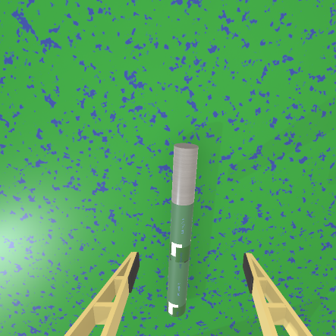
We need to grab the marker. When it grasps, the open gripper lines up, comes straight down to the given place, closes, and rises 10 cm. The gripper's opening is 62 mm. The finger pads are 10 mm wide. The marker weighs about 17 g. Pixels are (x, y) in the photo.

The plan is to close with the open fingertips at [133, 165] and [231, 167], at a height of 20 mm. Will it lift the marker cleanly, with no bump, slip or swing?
No.
